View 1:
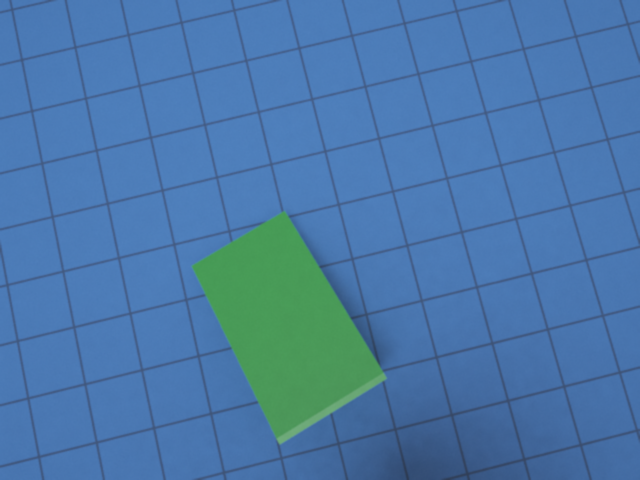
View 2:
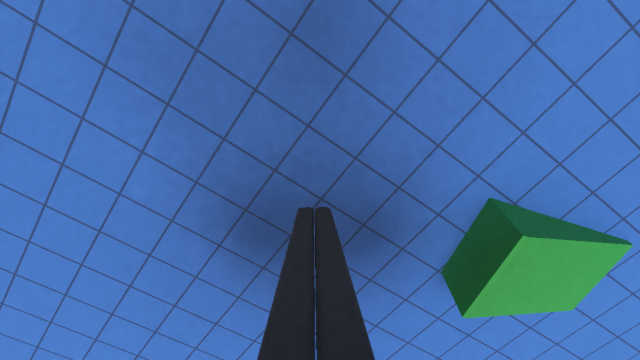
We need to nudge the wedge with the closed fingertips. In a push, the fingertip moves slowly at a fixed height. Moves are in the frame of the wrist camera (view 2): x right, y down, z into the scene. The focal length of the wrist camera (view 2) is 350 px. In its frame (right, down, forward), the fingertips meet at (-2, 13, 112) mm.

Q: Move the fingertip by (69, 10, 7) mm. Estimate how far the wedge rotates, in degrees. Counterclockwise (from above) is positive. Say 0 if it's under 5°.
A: -10
